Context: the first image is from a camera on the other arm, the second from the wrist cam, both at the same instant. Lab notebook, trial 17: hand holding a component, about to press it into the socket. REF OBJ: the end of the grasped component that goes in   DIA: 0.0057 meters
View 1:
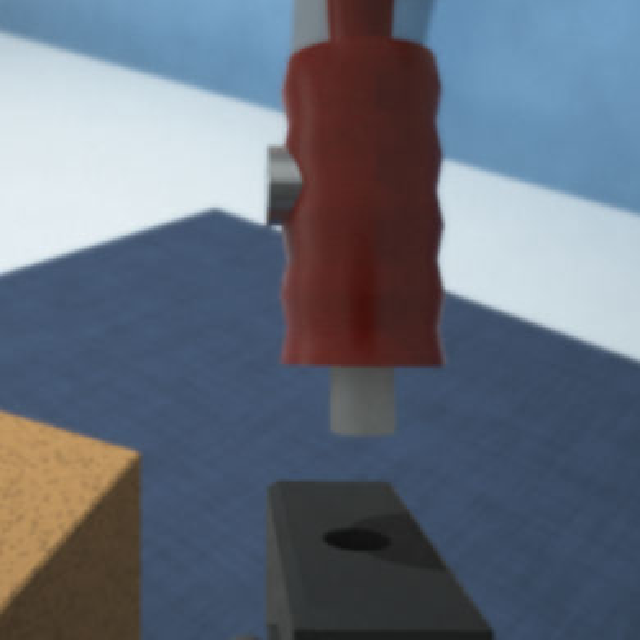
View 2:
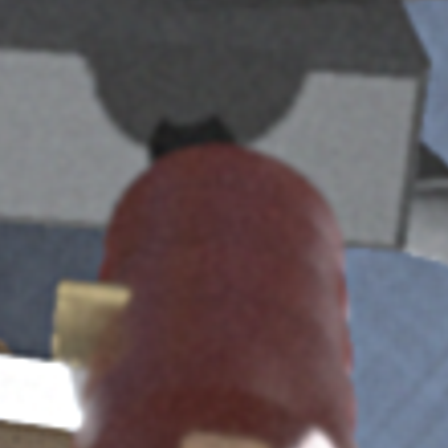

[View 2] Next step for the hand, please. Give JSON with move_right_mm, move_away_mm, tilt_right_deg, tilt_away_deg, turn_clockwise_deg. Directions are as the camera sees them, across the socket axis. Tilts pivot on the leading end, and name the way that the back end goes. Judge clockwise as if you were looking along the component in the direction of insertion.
{"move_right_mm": -1.4, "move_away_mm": -0.2, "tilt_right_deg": 6, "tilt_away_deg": 2, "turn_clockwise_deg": 0}
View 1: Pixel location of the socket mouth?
(356, 539)
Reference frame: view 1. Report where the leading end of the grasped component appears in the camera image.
(362, 432)
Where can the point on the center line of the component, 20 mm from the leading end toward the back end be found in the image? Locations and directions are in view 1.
(361, 207)
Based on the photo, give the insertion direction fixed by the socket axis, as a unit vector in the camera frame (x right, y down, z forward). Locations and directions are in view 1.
[-0.01, 1.00, 0.00]
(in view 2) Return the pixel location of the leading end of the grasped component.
(224, 212)
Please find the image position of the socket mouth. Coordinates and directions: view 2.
(191, 150)
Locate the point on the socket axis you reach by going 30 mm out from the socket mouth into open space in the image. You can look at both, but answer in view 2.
(233, 374)
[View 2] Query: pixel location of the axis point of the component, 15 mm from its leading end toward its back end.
(220, 325)
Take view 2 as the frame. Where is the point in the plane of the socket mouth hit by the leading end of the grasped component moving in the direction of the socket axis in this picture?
(211, 149)
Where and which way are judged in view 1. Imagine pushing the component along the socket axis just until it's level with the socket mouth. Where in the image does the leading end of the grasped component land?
(361, 544)
